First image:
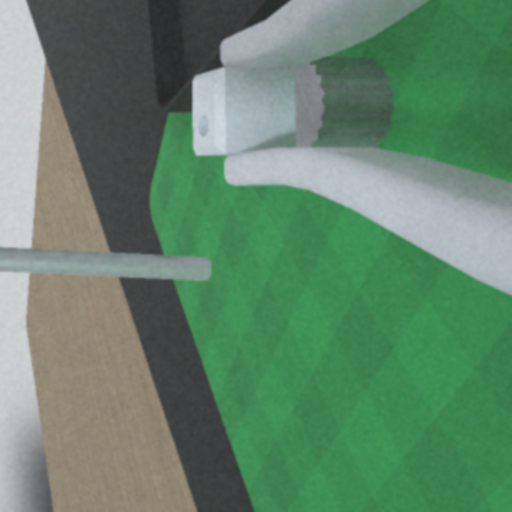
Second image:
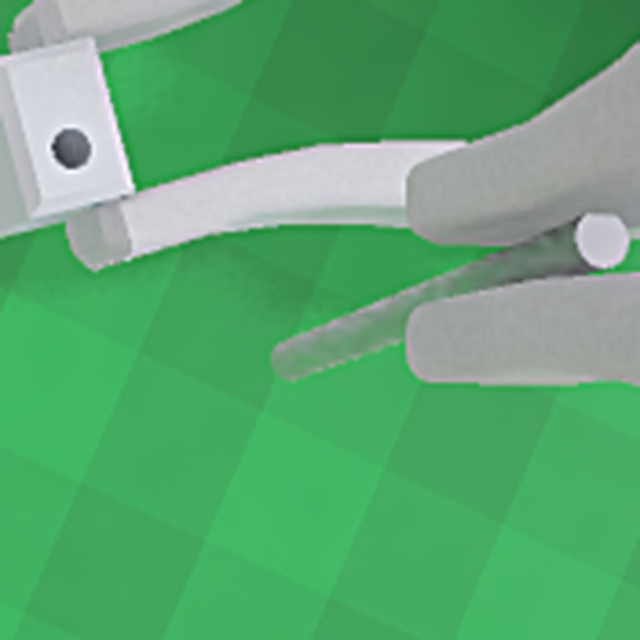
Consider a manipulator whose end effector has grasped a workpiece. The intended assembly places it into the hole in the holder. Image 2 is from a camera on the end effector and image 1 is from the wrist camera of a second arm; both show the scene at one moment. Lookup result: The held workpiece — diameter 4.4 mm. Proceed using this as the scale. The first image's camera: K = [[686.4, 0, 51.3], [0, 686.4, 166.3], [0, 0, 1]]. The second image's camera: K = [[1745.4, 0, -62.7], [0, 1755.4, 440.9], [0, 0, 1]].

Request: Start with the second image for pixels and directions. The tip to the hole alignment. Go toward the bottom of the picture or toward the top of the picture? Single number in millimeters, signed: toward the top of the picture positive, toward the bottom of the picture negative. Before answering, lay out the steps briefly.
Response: Tip at (289, 360), hole at (71, 148)
Gap along the axis ≈ 8.1 mm
Pushed straight in, it lands at (258, 366)
Its miss has a component of 267.4 px toward the bottom of the picture
Scale that way ≈ 8.82 px/mm
Offset = 267.4 / 8.82 = 30.3 mm
So: 30.3
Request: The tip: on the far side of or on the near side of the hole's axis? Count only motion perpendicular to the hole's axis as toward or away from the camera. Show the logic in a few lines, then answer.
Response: The second image: tip at (289, 360), hole at (71, 148)
The first image: tip at (206, 269), hole at (203, 125)
Let g be the gap along the axis, d the offset away from the second image's camera, and s the offset downward in the second image
s ≈ 30.3 mm
In the second image it looks 9.1 mm out along the axis: 0.37 g + 0.91 d - 0.19 s = 9.1
In the first image it looks -1.2 mm out along the axis: 0.88 g - 0.47 d - 0.07 s = -1.2
Solving: g = 8.0 mm, d = 13.1 mm
So: far side
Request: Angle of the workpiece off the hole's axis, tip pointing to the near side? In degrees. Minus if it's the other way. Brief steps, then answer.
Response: Tip at (289, 360)
50 mm back along its center line: (526, 268)
If it were straight, that would be at (554, 315)
The difference has a component of 10.4 px to the near side
At about 10.64 px/mm, that's 10.4 / 10.64 = 1.0 mm
Its rear end leans asin(1.0 / 50) = 1° that way, so its tip points to the far side
So: -1
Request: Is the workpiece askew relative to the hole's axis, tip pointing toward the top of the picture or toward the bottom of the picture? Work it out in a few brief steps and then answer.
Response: Tip at (289, 360)
50 mm back along its center line: (526, 268)
If it were straight, that would be at (554, 315)
The difference has a component of 53.5 px toward the top of the picture
At about 12.04 px/mm, that's 53.5 / 12.04 = 4.4 mm
Its rear end leans asin(4.4 / 50) = 5° that way, so its tip points toward the bottom of the picture
So: down
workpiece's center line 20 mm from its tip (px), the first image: (109, 264)
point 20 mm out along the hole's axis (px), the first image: (118, 124)
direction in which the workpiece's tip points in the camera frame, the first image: [0.97, 0.08, 0.24]
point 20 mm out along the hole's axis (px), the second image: (134, 110)
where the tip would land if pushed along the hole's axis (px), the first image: (242, 267)
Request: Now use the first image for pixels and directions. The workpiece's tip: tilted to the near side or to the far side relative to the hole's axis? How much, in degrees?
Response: near side, 1°
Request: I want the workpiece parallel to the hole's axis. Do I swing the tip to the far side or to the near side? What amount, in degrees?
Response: far side, 1°
